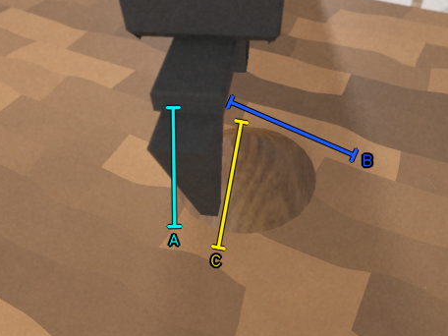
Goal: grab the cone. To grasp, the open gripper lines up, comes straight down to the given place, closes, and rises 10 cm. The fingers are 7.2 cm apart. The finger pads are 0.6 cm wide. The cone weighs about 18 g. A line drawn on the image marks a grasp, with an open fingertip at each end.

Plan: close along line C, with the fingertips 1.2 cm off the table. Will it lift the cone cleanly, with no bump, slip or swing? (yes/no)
no
